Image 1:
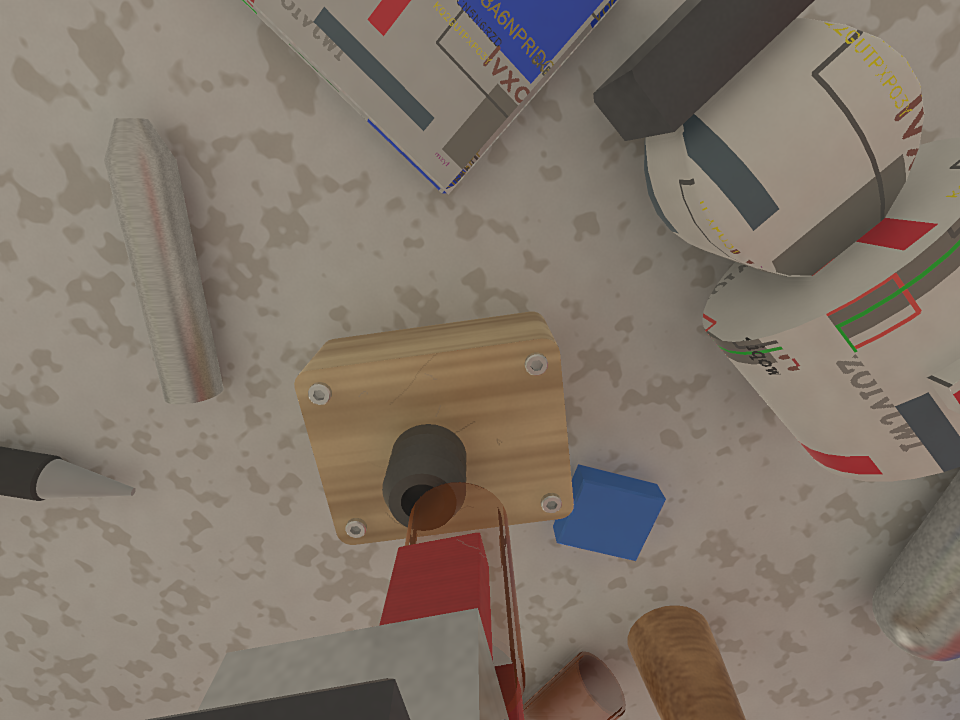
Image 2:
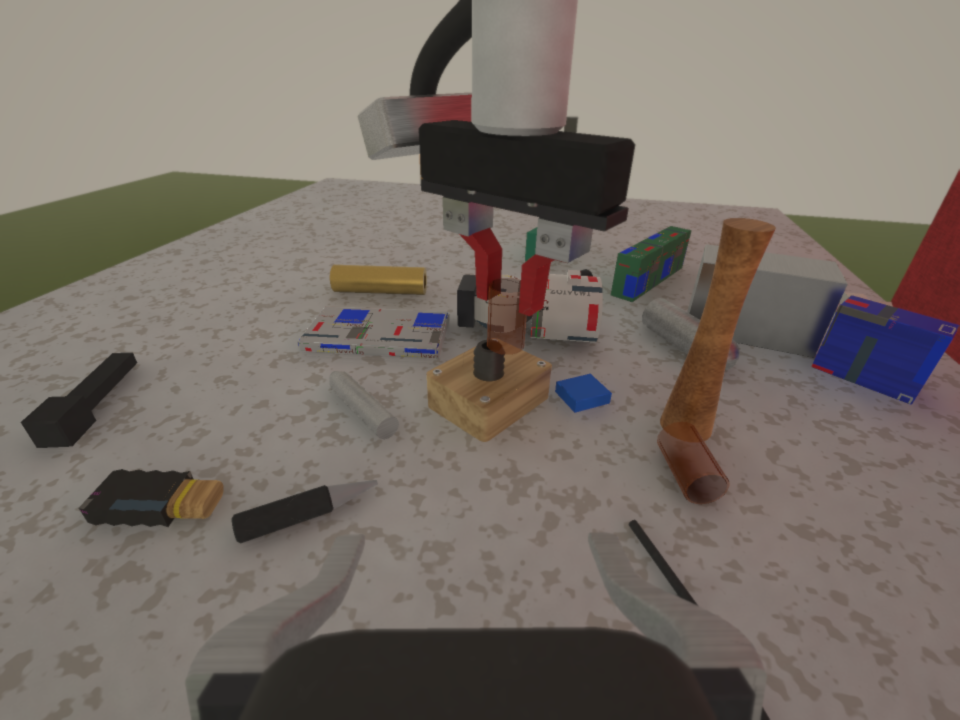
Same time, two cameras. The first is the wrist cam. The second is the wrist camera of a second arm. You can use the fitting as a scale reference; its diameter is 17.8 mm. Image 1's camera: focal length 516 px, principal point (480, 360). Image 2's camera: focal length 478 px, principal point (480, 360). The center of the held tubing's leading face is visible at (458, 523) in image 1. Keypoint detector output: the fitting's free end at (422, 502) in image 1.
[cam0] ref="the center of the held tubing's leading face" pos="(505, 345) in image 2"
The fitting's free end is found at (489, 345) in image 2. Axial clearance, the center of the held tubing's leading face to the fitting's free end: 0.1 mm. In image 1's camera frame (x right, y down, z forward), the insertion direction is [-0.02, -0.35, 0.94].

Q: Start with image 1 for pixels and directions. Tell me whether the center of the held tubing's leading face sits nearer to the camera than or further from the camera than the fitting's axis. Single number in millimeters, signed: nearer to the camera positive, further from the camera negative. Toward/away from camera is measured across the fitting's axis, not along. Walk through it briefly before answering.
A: Image 1: leading end at (458, 523), fitting at (422, 502)
Image 2: leading end at (505, 345), fitting at (489, 345)
Let g be the gap along the axis, d the offset away from image 1's camera, and s the offset to the right in image 1
s ≈ 7.7 mm
In image 1 it looks 3.2 mm out along the axis: 0.59 g + 0.81 d - 0.05 s = 3.2
In image 2 it looks 0.6 mm out along the axis: 0.86 g - 0.41 d + 0.29 s = 0.6
Solving: g = 0.2 mm, d = 4.3 mm
Final answer: -4.3
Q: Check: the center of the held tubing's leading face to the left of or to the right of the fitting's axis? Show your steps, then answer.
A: Leading end at (458, 523), fitting at (422, 502)
Gap along the axis ≈ 0.1 mm
Pushed straight on, it lands at (458, 523)
Its miss has a component of 37.6 px to the right
Scale that way ≈ 4.87 px/mm
Offset = 37.6 / 4.87 = 7.7 mm
Final answer: right
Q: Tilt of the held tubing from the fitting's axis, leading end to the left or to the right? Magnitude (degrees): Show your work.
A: Leading end at (458, 523)
10 mm back along its center line: (457, 557)
If it were straight, that would be at (457, 557)
The difference has a component of 0.2 px to the right
At about 5.28 px/mm, that's 0.2 / 5.28 = 0.0 mm
Its back end leans asin(0.0 / 10) = 0° that way
Final answer: 0 degrees
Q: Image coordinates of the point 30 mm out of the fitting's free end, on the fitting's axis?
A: (405, 624)
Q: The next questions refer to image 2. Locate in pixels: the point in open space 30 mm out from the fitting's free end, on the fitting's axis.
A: (491, 295)
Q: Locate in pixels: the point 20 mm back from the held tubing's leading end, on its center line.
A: (507, 312)
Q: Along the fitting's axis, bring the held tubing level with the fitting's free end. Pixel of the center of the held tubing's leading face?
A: (505, 345)
